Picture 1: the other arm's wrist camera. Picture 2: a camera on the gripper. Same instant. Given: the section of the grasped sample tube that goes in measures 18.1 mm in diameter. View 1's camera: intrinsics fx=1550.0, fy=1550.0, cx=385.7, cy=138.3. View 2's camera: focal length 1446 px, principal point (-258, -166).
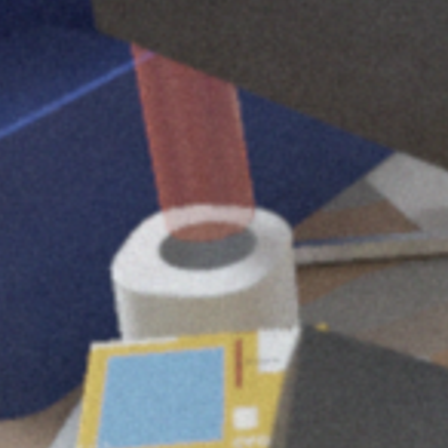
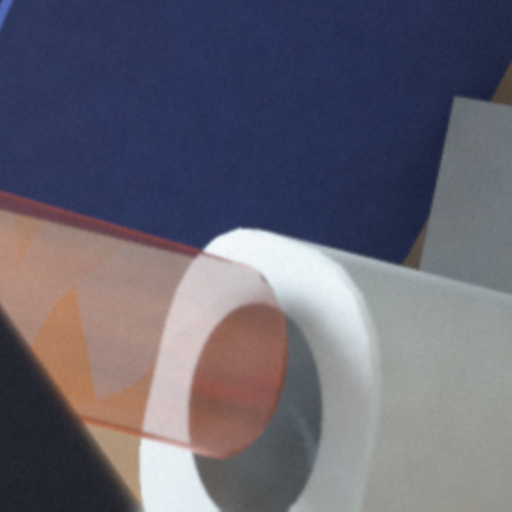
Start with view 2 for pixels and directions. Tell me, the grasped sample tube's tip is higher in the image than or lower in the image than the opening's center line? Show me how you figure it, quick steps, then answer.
Tip at (235, 360), opening at (251, 411)
Gap along the axis ≈ 2.6 mm
Pushed straight in, it lands at (258, 365)
Its miss has a component of 46.2 px toward the top of the picture
Scale that way ≈ 10.95 px/mm
Offset = 46.2 / 10.95 = 4.2 mm
So: higher

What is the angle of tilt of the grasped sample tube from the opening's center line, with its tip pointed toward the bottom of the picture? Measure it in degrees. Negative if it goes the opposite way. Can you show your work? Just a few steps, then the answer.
Tip at (235, 360)
20 mm back along its center line: (47, 307)
If it were straight, that would be at (51, 318)
The difference has a component of 9.3 px toward the top of the picture
At about 11.19 px/mm, that's 9.3 / 11.19 = 0.8 mm
Its tail end leans asin(0.8 / 20) = 2° that way, so its tip points toward the bottom of the picture
So: 2

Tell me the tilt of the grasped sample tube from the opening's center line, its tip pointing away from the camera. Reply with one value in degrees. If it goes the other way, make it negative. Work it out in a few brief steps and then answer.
If it were straight, the grasped sample tube would be seen about 54° from end-on
It's seen about 57° from end-on
Its tail end leans 57 - 54 = 3° further from the camera, so its tip points nearer to the camera
So: -3
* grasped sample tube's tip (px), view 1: (210, 223)
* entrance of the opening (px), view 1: (207, 245)
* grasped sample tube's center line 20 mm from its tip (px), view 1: (195, 133)
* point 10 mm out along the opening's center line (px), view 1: (202, 201)
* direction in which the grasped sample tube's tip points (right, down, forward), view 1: [0.10, 0.91, 0.40]
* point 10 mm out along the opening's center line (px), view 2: (160, 391)
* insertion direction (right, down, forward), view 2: [0.93, 0.28, 0.24]
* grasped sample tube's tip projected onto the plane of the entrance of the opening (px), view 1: (212, 234)

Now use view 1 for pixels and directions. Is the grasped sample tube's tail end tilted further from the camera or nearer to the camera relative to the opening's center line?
further

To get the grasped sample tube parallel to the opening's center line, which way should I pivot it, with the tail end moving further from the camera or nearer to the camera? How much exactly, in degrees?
3 deg nearer
